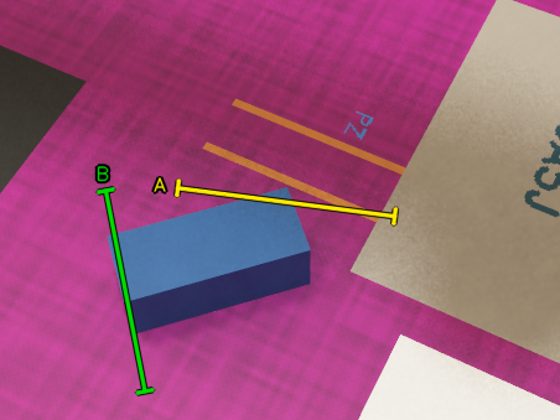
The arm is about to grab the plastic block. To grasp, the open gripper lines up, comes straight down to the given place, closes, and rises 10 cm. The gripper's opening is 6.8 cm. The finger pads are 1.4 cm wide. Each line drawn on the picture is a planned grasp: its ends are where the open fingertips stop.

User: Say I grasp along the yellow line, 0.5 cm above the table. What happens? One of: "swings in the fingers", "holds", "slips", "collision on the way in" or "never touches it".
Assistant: slips
